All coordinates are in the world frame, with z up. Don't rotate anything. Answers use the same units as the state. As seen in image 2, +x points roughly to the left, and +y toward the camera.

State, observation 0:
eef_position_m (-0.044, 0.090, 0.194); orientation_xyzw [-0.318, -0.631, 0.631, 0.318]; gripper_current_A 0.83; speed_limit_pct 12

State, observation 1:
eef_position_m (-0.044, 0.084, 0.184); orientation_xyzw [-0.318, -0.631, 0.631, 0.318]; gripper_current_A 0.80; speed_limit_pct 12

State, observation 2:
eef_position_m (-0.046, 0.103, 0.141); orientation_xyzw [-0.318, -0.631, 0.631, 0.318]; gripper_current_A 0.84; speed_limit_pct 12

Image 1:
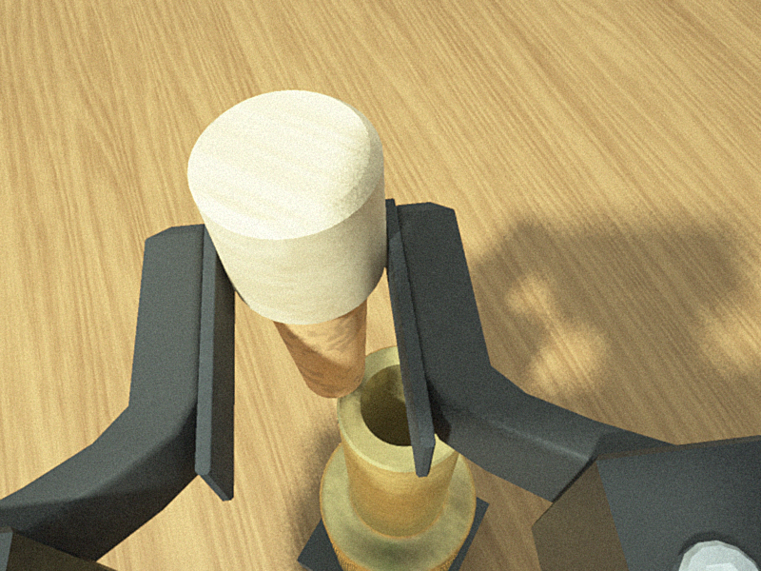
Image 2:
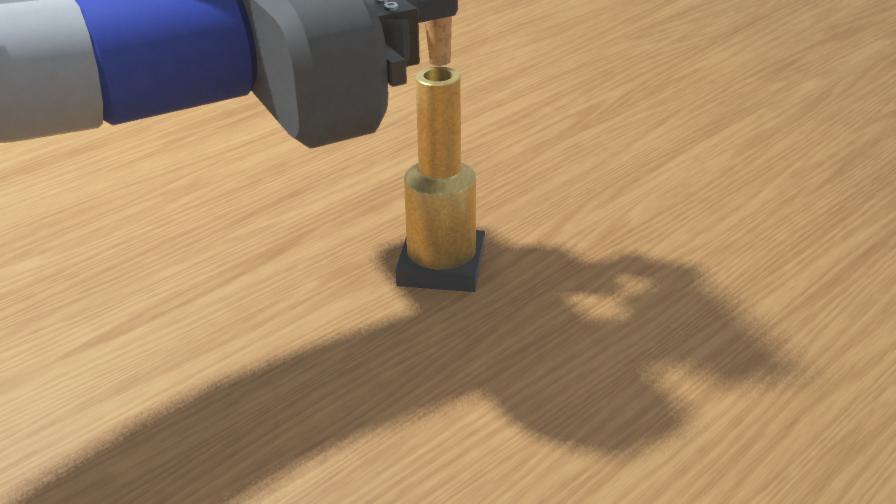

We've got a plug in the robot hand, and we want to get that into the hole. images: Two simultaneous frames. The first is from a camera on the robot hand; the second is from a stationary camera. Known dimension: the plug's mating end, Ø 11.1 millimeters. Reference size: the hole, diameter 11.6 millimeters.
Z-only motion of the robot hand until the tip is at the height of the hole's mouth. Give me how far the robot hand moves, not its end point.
(0.000, 0.000, -0.001)
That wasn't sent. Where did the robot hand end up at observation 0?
(-0.044, 0.090, 0.194)
